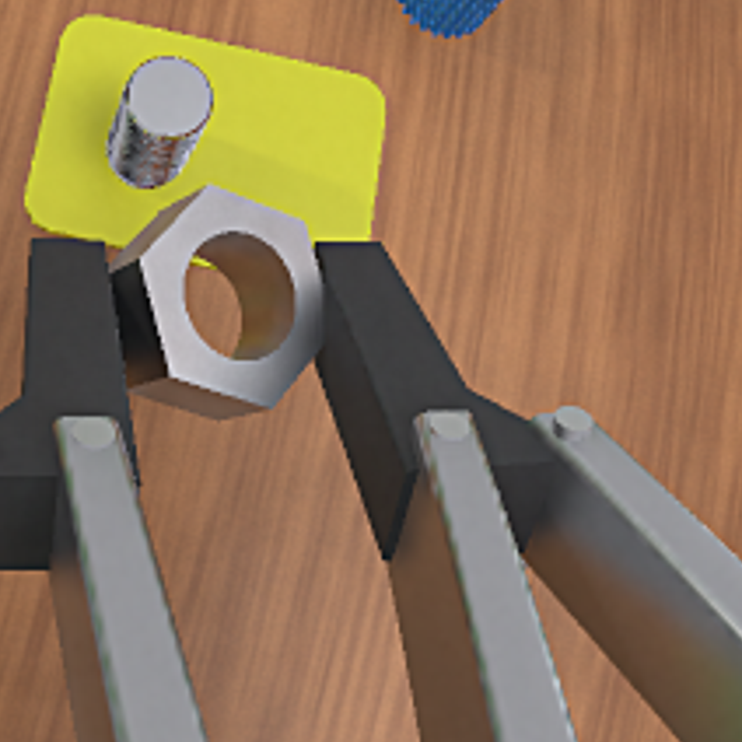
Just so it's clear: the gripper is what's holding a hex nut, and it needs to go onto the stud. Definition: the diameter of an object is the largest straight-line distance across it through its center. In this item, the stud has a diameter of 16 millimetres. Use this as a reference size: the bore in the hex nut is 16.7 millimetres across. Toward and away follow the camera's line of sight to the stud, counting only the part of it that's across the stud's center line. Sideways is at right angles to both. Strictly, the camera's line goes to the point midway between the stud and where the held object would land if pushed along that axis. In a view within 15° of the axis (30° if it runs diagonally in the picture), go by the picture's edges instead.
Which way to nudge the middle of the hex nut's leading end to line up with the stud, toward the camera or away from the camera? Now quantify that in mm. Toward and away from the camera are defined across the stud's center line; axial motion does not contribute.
42.1 mm away
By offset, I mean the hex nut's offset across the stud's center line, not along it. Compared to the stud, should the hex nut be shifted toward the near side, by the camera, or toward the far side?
Toward the far side, 42.1 mm.
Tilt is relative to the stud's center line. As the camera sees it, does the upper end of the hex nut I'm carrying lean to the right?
Yes
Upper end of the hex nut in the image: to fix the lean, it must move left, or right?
left
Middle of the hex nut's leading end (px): [188, 315]
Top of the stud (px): [170, 96]
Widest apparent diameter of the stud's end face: 83 px
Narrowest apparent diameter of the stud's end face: 77 px
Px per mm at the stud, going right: 5.8
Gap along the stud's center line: 39.1 mm
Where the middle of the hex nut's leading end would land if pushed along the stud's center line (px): [147, 361]
